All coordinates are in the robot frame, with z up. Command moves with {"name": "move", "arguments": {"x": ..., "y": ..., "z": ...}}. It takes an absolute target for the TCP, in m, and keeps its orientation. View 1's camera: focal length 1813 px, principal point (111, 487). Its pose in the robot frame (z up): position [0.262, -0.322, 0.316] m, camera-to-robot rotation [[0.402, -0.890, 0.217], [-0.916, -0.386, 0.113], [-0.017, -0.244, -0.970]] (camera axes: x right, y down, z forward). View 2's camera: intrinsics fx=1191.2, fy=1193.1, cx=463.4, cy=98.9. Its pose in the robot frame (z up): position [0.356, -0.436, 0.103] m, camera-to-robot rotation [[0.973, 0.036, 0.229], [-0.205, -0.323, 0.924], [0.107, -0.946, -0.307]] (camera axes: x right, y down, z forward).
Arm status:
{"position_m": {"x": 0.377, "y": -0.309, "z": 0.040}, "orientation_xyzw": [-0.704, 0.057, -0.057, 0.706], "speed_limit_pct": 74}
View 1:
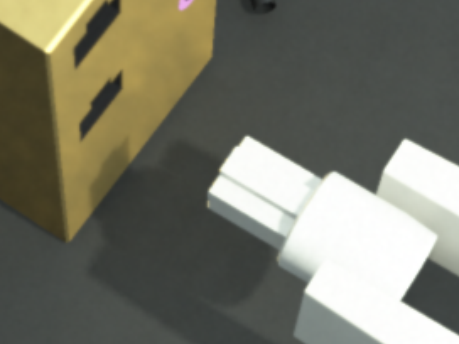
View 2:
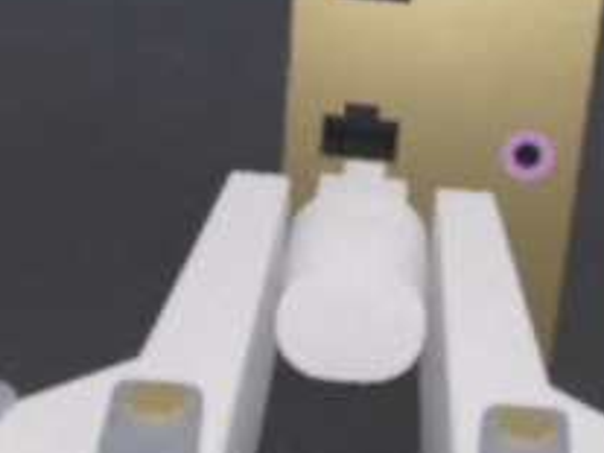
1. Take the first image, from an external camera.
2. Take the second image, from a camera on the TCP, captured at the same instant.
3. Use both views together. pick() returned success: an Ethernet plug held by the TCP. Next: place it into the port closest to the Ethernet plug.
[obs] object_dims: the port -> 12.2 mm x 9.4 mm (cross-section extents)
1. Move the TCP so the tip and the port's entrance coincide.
{"name": "move", "arguments": {"x": 0.380, "y": -0.285, "z": 0.040}}

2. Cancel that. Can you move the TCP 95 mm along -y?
{"name": "move", "arguments": {"x": 0.377, "y": -0.404, "z": 0.040}}
